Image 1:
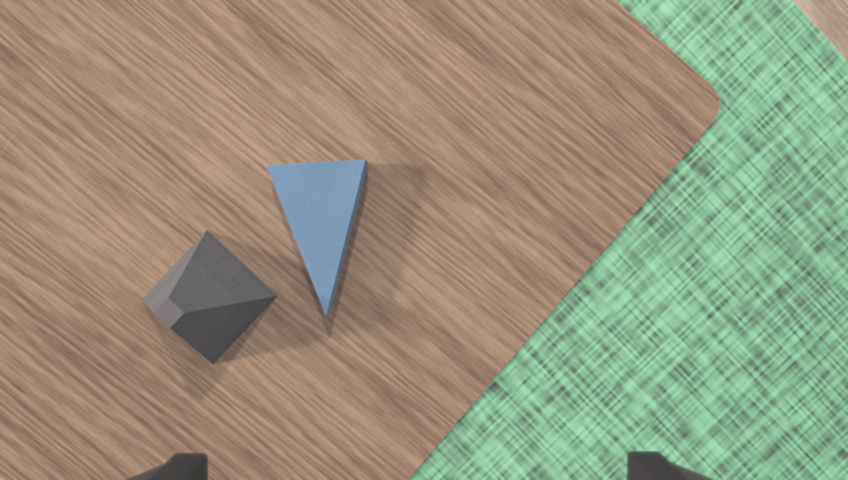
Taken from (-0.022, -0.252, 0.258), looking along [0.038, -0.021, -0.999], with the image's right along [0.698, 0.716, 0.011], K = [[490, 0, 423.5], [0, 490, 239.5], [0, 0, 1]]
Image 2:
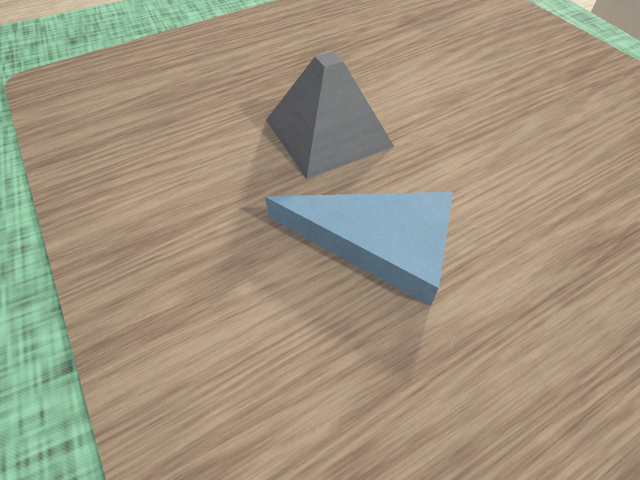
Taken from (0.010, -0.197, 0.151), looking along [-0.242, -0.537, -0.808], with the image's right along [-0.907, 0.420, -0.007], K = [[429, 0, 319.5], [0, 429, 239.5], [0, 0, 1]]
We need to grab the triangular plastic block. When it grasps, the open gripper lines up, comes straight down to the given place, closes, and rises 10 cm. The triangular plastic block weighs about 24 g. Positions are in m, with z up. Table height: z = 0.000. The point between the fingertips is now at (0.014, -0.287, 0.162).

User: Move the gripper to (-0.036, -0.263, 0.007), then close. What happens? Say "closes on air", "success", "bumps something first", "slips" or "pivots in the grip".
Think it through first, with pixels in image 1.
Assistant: Open fingertips: (300, 215) and (463, 215)
Their height above the table: 0.007 m
Way in: a finger hits the triangular plastic block at (295, 207).
Answer: bumps something first

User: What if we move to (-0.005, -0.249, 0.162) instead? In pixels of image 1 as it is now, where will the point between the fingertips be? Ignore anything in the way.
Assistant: (490, 271)

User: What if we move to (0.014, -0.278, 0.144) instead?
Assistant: (446, 407)

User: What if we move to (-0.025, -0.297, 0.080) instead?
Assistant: (321, 300)

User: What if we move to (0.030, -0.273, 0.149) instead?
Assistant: (509, 448)

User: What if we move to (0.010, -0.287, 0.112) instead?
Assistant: (409, 377)
